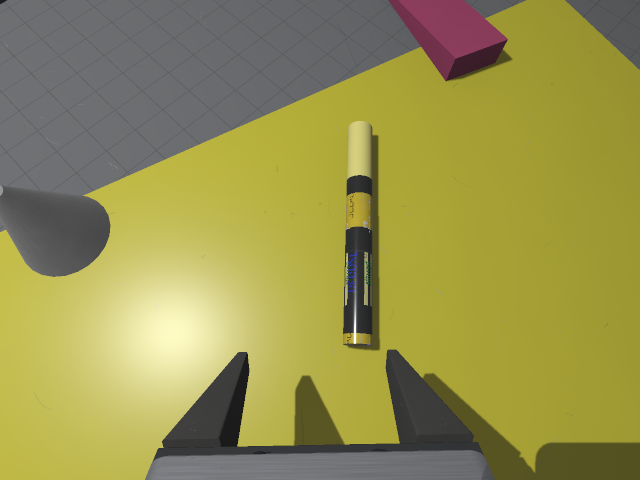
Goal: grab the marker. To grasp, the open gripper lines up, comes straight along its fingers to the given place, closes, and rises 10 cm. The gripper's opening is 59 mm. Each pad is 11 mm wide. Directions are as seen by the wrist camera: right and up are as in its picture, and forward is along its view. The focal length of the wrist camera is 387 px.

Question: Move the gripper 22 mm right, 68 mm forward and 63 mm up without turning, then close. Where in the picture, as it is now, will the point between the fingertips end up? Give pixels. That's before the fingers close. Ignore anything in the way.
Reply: [355, 220]

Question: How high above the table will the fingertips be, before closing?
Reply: 9 mm

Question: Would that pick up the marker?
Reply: Yes.
